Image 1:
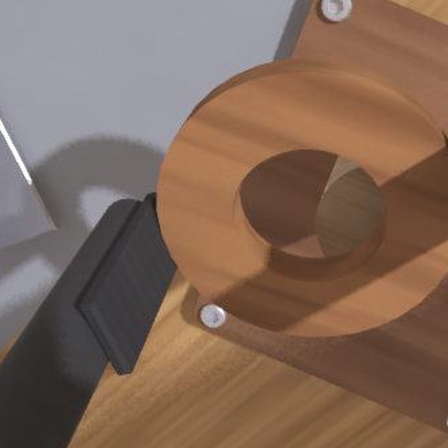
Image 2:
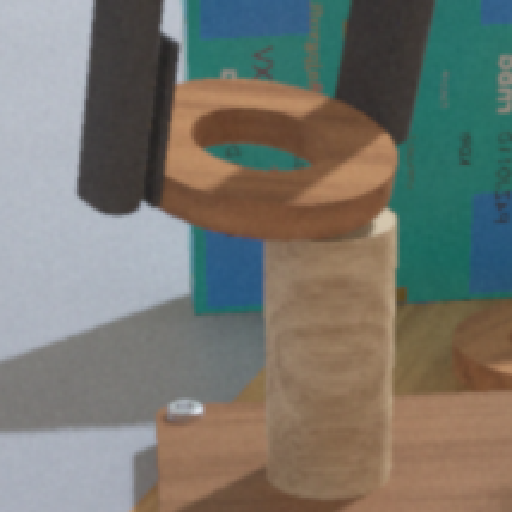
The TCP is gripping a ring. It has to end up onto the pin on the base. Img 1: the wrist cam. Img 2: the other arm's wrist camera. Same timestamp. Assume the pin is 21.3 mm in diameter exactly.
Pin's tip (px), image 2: (330, 220)
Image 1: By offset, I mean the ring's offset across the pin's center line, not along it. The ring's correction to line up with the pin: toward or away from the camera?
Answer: Away
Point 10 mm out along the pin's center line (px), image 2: (330, 158)
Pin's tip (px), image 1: (379, 227)
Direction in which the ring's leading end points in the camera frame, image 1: [0.05, -0.46, 0.89]
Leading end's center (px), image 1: (312, 197)
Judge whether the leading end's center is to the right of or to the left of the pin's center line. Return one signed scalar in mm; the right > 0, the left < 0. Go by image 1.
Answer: -11
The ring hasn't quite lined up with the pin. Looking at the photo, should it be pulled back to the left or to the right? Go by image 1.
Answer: It should be pulled back to the right.
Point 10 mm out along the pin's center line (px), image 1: (377, 251)
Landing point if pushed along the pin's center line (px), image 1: (318, 183)
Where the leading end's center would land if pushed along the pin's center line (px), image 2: (255, 218)
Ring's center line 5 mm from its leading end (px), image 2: (258, 146)
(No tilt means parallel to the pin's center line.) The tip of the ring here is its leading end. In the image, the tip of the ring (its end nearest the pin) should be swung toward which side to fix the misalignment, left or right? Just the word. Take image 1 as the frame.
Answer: right
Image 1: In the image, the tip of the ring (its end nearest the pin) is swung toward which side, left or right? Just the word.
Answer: left
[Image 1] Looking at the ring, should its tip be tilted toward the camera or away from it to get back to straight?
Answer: away
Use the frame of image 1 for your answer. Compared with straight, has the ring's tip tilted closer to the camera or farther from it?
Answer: Closer to the camera.
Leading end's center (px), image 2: (254, 174)
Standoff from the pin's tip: 7 mm
